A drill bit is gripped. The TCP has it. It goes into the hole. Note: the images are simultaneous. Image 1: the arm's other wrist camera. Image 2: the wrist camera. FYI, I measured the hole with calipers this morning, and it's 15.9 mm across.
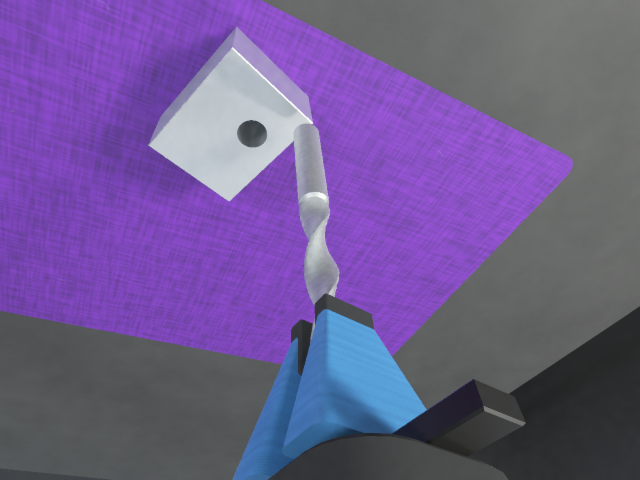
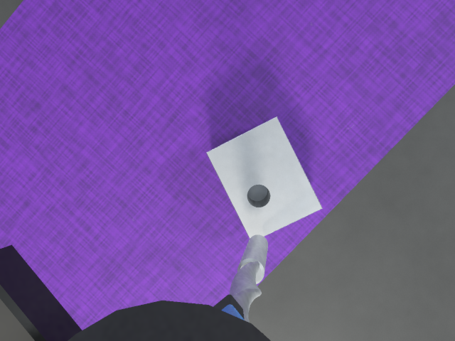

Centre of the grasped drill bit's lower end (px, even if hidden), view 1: (306, 133)
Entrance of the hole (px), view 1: (252, 134)
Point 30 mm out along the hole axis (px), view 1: (250, 163)
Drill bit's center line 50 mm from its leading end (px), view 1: (313, 201)
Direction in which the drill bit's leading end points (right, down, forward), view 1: [-0.09, -0.74, 0.67]
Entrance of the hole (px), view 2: (258, 196)
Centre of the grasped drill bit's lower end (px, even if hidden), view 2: (258, 244)
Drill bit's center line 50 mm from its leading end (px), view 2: (251, 270)
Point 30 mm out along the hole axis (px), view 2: (260, 202)
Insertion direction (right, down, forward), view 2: [0.06, -0.05, 1.00]
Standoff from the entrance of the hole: 0.016 m
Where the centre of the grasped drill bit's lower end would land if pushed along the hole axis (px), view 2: (257, 237)
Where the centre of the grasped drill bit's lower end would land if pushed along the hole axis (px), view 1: (303, 119)
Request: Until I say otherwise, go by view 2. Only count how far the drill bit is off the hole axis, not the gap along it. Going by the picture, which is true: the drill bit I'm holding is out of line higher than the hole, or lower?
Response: lower
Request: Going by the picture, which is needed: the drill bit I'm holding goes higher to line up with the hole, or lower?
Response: higher
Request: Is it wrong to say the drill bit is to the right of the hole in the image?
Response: Yes
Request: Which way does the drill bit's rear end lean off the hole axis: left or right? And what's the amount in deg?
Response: Left, 6 degrees
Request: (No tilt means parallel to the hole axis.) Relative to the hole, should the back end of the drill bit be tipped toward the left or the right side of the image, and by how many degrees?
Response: Toward the right side, 6 degrees
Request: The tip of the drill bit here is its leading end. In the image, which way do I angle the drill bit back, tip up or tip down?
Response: Tip up
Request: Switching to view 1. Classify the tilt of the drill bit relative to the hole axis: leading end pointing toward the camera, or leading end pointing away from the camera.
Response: Toward
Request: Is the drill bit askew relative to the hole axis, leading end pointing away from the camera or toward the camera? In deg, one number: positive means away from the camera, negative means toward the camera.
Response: -7
